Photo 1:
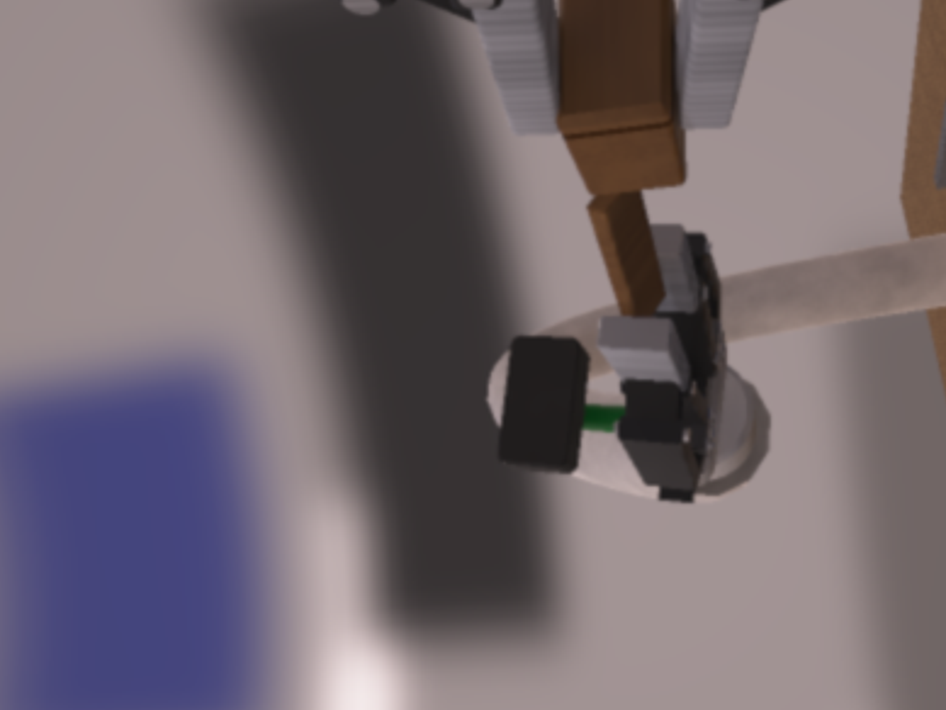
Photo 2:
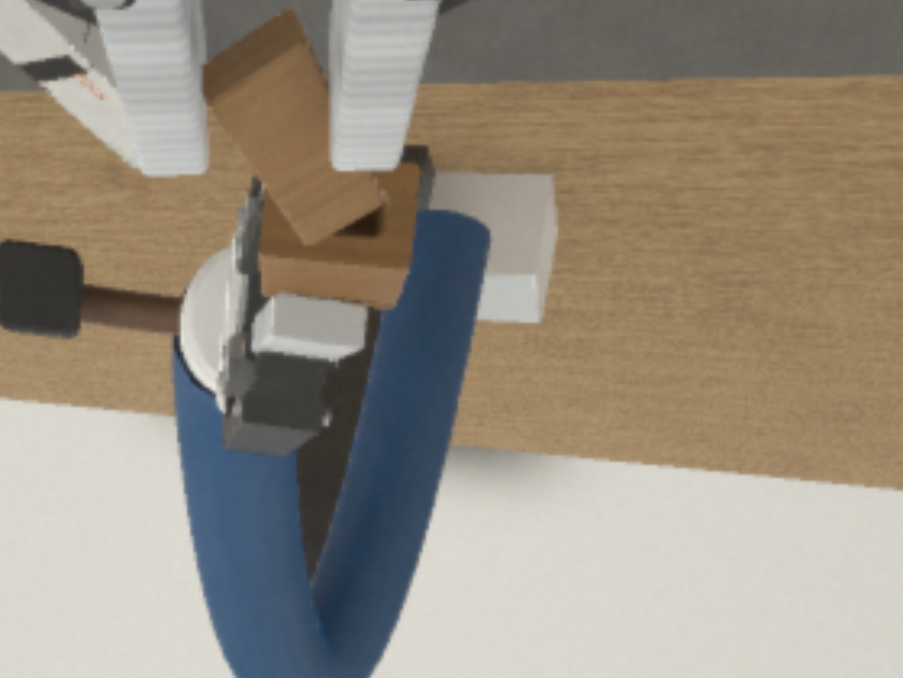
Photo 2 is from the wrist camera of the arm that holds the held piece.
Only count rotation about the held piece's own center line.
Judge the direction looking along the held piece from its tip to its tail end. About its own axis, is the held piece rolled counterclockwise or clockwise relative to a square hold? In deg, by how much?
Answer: 21° clockwise
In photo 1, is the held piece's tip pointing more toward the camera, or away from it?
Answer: toward
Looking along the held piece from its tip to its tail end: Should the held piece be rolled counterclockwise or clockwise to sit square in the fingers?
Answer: counterclockwise
